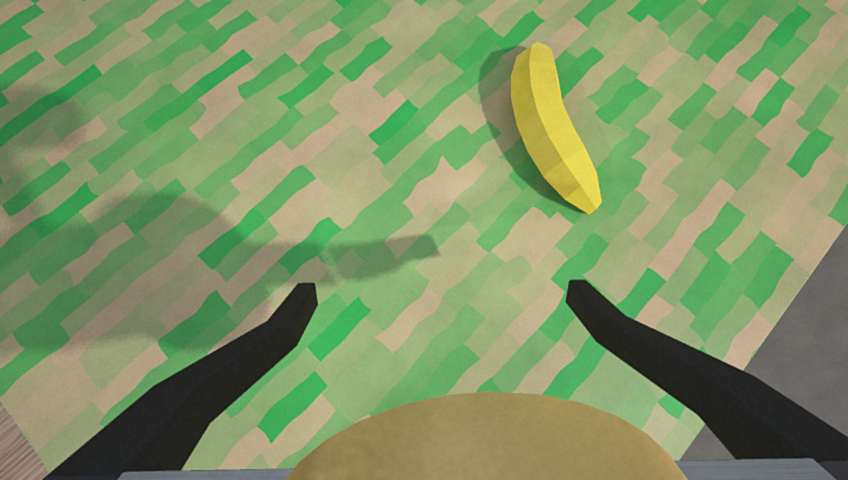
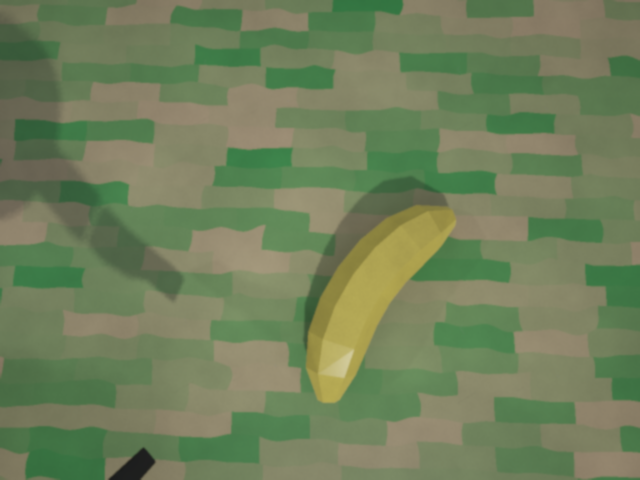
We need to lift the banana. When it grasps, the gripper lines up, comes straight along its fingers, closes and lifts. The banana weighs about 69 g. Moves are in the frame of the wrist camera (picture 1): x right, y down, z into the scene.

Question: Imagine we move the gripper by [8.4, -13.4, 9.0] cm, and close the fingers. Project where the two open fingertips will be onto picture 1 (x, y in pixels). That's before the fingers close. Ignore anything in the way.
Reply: [478, 80] and [633, 80]

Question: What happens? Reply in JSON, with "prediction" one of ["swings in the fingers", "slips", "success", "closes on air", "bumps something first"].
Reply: {"prediction": "success"}
